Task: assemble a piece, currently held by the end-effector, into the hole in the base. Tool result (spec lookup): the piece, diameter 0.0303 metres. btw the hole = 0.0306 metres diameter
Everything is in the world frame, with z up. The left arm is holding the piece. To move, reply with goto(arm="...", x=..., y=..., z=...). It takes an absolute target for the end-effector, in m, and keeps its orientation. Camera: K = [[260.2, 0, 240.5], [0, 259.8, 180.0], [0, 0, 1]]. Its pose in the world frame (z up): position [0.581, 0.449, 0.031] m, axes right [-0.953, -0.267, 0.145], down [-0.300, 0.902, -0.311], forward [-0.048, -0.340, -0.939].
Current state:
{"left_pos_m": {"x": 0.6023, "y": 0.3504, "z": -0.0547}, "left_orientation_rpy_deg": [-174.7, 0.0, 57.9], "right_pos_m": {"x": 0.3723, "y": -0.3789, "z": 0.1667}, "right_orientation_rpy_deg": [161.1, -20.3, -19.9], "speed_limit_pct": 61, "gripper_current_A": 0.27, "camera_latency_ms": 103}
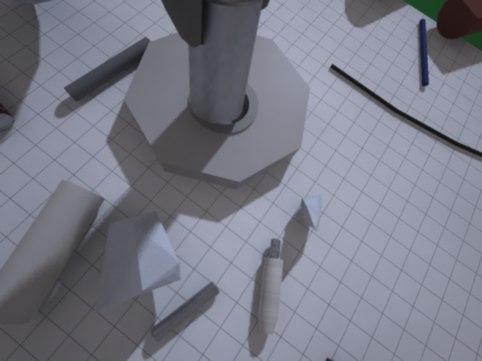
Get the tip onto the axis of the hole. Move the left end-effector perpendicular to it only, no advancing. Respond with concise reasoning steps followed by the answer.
Now at {"x": 0.6023, "y": 0.3504, "z": -0.0547}
Move by {"x": -0.0032, "y": -0.0060, "z": 0.0000}
x: 0.6023 - 0.0032 = 0.5991
y: 0.3504 - 0.0060 = 0.3444
z: -0.0547 + 0.0000 = -0.0547
Answer: goto(arm="left", x=0.5991, y=0.3444, z=-0.0547)

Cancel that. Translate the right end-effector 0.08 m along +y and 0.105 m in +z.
goto(arm="right", x=0.3723, y=-0.2989, z=0.2717)
